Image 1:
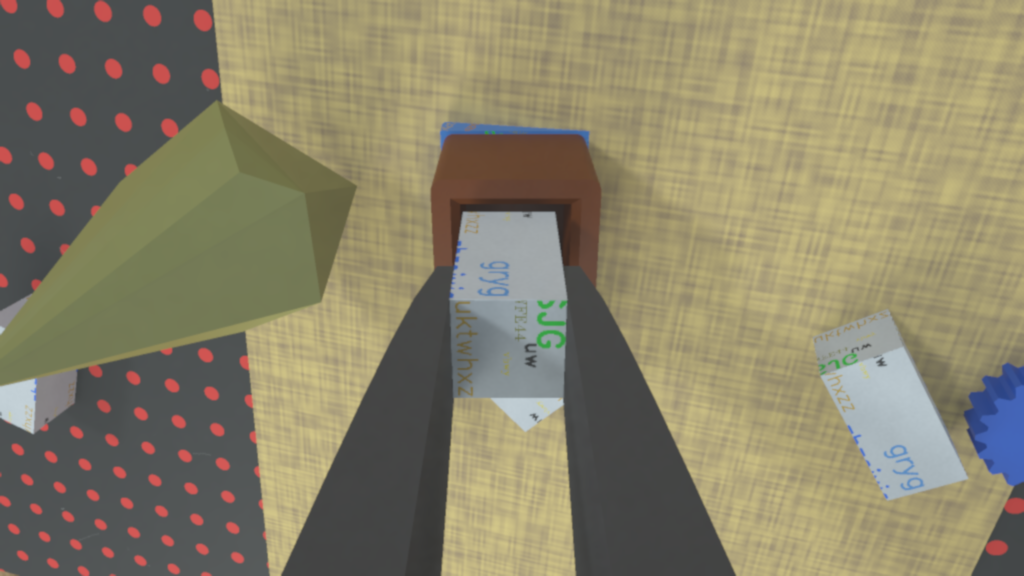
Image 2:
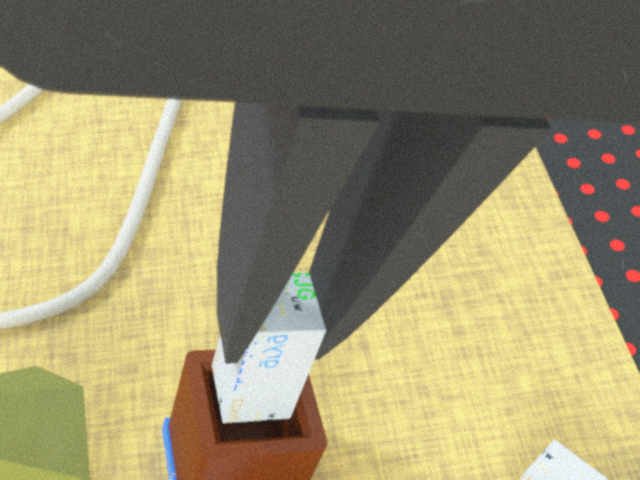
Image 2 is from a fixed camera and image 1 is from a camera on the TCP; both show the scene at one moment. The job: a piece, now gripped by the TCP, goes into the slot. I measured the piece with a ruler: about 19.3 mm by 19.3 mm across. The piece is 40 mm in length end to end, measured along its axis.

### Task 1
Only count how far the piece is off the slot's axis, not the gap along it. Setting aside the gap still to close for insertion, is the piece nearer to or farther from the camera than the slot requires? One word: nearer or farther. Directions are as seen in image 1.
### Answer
nearer

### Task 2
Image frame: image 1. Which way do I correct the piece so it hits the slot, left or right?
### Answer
right

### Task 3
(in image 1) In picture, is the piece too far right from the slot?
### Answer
No

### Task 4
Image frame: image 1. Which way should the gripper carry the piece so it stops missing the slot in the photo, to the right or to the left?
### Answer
It should carry it to the right.
